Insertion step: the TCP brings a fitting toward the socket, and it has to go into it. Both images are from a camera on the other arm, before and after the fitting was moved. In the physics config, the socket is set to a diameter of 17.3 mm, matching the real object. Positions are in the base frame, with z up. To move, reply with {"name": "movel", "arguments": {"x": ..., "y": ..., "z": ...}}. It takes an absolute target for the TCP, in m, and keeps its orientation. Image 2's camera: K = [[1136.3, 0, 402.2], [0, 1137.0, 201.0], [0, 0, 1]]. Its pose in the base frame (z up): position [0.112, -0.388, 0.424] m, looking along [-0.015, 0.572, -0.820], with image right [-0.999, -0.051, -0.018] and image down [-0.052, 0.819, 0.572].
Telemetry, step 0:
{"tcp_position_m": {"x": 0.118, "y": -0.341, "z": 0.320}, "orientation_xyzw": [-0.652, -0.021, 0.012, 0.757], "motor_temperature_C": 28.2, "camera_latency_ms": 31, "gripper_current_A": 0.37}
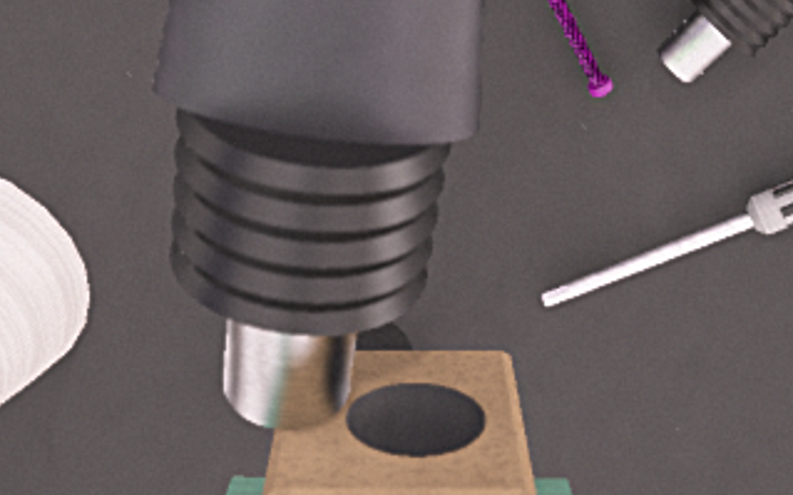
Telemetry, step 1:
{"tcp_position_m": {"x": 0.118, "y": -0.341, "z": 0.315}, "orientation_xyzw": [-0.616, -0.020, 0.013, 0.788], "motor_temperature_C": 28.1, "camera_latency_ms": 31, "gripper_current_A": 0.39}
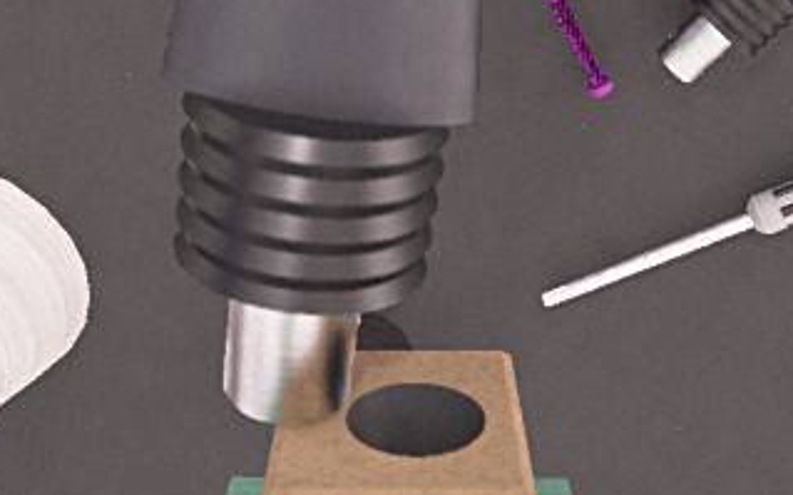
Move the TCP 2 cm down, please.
{"name": "movel", "arguments": {"x": 0.118, "y": -0.341, "z": 0.295}}
